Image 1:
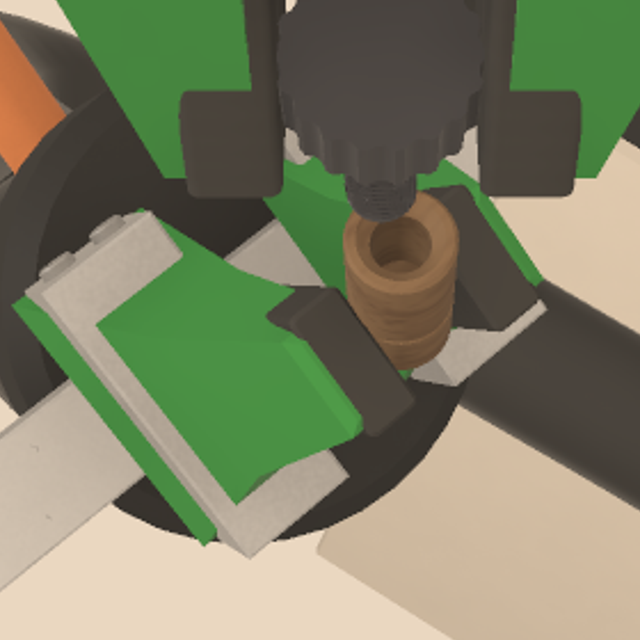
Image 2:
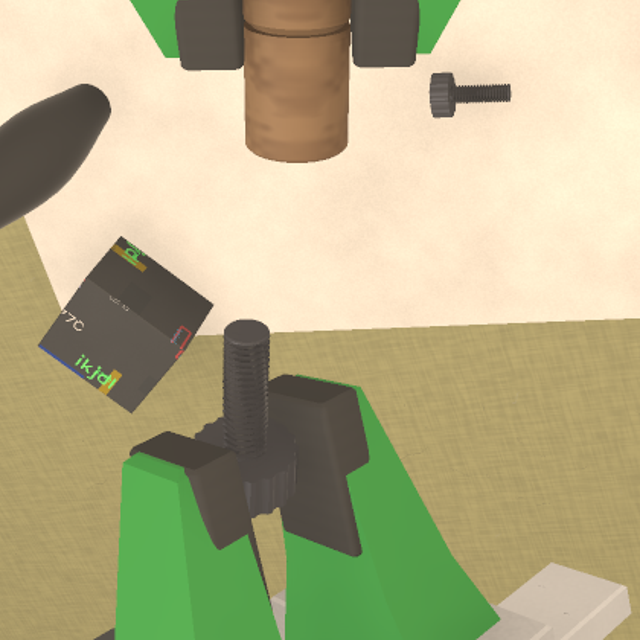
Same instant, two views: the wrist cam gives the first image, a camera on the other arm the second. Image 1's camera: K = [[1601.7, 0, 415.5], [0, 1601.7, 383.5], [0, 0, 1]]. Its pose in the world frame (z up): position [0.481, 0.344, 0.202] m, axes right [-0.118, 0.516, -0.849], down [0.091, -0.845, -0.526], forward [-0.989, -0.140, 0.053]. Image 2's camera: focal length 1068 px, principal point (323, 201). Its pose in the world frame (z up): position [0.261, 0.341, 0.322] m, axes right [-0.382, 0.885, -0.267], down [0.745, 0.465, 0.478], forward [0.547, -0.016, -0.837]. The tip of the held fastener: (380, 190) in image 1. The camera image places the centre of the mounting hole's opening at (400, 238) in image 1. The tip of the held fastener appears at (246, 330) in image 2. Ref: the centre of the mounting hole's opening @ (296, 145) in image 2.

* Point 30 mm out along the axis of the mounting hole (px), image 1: (402, 88)
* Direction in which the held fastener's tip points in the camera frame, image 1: [-0.02, 0.26, 0.96]
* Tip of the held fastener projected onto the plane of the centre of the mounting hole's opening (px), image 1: (383, 308)
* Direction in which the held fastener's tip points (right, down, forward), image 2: [0.05, -0.90, -0.44]
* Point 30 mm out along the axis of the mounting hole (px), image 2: (296, 373)

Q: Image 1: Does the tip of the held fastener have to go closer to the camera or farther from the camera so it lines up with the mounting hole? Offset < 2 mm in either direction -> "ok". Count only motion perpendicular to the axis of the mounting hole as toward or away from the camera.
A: Farther

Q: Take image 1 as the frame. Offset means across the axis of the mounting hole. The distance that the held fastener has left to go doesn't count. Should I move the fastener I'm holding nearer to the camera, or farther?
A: I should move it farther.
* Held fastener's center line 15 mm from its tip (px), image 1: (380, 111)
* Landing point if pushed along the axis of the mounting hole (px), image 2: (243, 132)
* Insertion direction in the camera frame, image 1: [-0.01, 0.32, 0.95]

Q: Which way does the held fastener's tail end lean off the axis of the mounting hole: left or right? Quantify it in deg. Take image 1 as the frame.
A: 0.4 degrees right

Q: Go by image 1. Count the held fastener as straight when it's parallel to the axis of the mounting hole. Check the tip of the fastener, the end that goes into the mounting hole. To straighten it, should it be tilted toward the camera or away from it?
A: Toward the camera

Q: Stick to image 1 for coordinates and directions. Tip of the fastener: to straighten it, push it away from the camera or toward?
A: Toward

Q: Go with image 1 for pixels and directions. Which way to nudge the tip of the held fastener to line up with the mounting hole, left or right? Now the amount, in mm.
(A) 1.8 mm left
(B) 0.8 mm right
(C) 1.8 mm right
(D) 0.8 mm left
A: C

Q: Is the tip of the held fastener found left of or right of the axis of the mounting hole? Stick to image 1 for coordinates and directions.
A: Left
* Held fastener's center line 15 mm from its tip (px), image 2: (245, 426)
